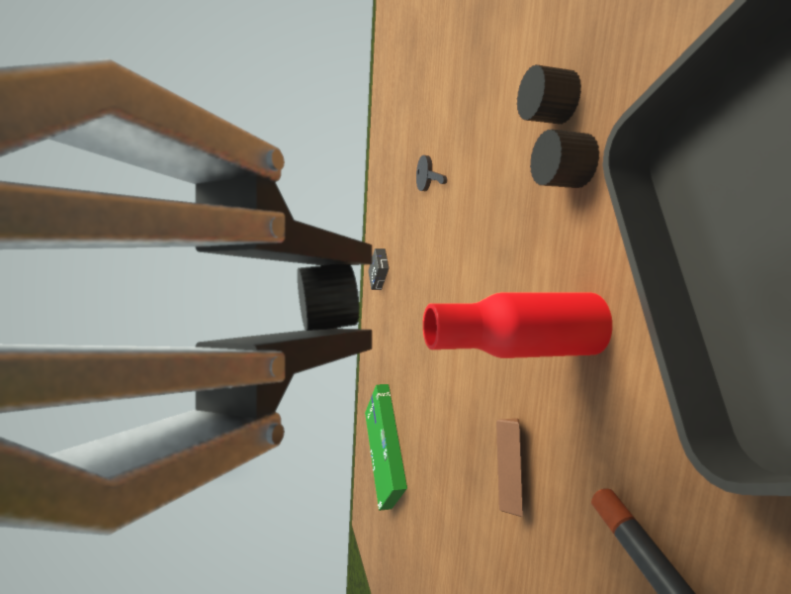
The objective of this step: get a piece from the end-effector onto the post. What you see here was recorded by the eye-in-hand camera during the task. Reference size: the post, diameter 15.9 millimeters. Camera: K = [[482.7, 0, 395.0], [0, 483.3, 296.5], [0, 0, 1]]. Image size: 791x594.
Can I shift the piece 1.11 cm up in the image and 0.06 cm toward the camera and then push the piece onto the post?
No. That move goes the wrong way. Tilt the piece's back end 7° up in the image, pivoting on its leading end. Shift the piece 1.11 cm down in the image and 0.06 cm toward the camera. Then guide it straight on.

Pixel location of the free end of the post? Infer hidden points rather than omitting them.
(430, 326)

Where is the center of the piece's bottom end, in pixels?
(351, 294)

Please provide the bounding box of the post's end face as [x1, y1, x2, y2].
[422, 303, 438, 349]

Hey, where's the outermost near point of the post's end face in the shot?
(438, 327)

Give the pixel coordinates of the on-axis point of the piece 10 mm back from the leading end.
(321, 297)

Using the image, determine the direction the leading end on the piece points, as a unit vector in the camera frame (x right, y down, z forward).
[0.95, -0.12, 0.28]

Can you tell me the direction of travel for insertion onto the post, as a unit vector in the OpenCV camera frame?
[0.96, 0.00, 0.28]

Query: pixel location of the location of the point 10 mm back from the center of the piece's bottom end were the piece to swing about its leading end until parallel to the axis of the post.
(321, 294)

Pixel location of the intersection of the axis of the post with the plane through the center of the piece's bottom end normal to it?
(352, 328)

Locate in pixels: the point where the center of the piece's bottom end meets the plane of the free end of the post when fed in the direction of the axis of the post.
(429, 294)
